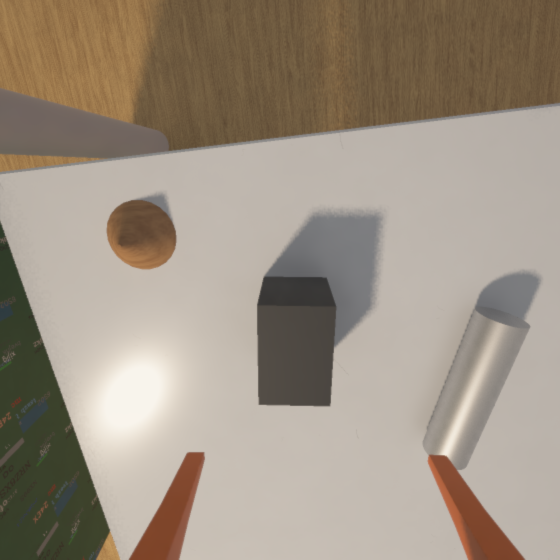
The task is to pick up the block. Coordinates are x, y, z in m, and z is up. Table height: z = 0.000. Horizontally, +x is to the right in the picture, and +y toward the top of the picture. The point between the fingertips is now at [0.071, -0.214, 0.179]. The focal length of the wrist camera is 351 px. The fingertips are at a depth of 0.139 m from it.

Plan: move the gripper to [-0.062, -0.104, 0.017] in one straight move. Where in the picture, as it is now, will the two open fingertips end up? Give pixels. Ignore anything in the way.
[68, 164] and [185, 163]

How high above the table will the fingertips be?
0.017 m

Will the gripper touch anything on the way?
No.
